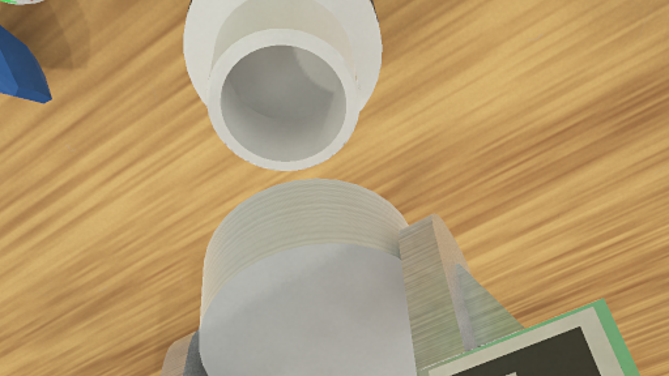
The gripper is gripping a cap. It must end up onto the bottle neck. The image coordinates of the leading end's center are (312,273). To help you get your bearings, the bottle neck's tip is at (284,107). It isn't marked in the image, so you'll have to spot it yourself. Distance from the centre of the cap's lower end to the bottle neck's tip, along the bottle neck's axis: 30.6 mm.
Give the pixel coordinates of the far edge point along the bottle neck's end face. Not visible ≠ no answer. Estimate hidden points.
(286,170)
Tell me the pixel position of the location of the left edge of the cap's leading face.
(204,279)
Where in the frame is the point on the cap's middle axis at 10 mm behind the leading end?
(319,317)
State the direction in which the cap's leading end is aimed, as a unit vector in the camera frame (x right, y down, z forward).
[-0.13, -0.65, 0.75]
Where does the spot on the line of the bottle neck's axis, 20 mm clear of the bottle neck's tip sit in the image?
(283,175)
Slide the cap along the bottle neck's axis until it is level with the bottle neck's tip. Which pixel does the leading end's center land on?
(307,158)
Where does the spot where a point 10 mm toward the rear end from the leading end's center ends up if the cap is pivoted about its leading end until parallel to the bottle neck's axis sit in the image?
(314,322)
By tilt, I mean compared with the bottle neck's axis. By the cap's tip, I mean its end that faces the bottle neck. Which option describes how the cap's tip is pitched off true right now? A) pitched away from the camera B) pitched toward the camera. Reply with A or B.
A
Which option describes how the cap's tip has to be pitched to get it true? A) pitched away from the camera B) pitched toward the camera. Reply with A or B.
B
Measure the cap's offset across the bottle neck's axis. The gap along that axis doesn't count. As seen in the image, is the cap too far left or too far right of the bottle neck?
Too far right
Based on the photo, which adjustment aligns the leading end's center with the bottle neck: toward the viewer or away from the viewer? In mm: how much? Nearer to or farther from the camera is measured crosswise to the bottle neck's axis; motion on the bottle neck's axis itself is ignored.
10.1 mm toward
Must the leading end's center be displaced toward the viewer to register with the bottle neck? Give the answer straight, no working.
yes
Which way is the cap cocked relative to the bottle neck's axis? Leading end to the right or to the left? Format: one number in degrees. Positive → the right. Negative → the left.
-4
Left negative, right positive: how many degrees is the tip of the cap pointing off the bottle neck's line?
-4°
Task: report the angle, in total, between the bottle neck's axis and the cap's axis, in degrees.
7
